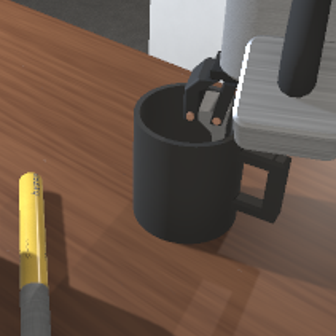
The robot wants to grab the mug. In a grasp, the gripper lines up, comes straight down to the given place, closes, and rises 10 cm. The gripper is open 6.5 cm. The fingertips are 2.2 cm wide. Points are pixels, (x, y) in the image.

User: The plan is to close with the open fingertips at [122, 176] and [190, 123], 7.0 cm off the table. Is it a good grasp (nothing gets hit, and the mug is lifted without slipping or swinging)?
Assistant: Yes
